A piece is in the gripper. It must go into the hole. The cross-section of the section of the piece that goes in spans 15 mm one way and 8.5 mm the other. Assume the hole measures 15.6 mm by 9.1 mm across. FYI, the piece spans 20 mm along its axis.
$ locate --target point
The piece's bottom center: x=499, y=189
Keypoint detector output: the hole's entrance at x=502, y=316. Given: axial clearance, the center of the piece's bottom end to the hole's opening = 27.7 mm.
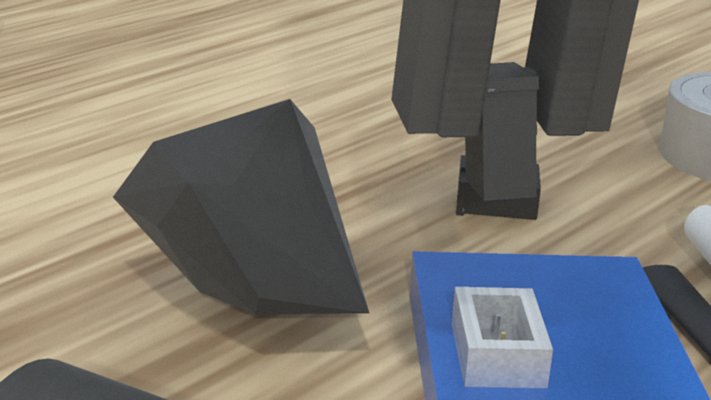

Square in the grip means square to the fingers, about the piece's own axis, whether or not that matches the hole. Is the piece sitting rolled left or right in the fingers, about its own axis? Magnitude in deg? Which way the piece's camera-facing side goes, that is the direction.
left, 6°
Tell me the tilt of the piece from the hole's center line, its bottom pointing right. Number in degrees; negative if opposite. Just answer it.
+7
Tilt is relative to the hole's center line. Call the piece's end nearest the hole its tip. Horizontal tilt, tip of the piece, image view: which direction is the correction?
Left
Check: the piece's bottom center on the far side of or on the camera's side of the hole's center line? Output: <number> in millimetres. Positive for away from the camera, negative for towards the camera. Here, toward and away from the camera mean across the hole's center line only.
-6.3
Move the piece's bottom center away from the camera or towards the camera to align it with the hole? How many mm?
away, 6.3 mm
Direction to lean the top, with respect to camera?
Toward the camera.
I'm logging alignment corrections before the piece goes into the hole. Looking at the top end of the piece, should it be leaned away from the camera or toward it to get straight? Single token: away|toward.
toward
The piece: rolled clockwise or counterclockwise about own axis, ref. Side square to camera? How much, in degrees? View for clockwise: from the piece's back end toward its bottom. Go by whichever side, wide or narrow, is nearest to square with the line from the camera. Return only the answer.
counterclockwise, 12°
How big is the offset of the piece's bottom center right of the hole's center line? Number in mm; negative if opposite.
-2.8
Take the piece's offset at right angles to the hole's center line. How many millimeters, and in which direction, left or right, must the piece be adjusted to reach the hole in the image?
2.8 mm, right
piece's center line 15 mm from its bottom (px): x=499, y=99
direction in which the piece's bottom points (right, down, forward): [0.04, 0.97, 0.25]
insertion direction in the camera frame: [-0.05, 0.90, 0.43]
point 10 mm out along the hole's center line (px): x=507, y=267
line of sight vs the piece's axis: 76°
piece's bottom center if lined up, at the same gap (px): x=518, y=176
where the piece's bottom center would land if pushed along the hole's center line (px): x=484, y=333
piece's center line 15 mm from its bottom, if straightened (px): x=509, y=104
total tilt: 12°
